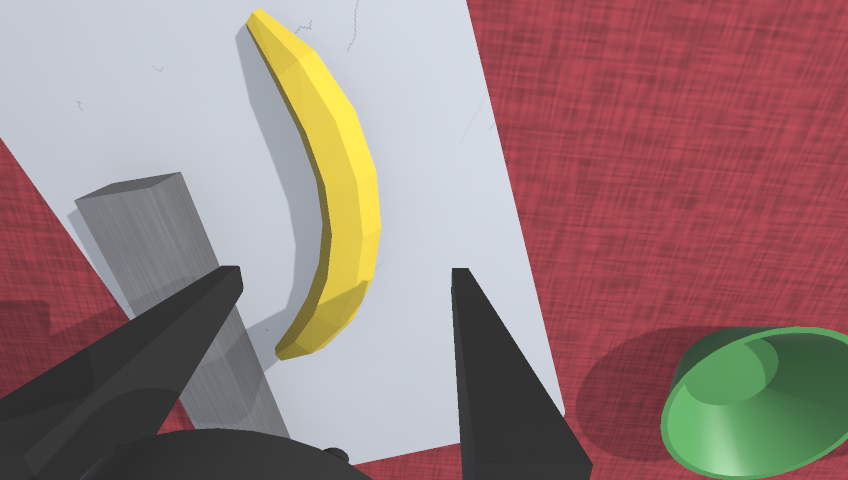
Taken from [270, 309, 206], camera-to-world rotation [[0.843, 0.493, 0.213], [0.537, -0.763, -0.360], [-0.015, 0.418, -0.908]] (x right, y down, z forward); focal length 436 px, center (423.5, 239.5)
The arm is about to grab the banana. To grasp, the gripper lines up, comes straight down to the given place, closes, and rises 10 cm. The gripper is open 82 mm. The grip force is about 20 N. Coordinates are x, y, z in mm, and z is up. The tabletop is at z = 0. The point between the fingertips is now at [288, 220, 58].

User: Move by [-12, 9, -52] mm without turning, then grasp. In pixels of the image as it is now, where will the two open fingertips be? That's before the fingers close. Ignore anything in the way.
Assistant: [267, 197] and [436, 199]

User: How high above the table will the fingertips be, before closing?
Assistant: 6 mm

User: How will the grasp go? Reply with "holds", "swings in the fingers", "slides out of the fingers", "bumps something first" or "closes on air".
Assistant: holds
